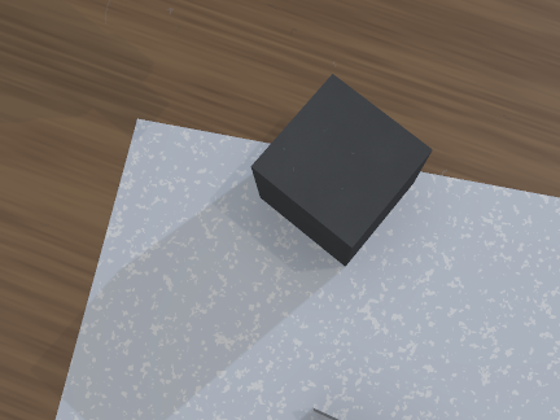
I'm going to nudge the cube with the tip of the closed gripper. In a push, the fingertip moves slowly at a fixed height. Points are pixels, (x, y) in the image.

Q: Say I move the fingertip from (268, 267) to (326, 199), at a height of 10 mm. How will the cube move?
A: It slides along with almost no turn.
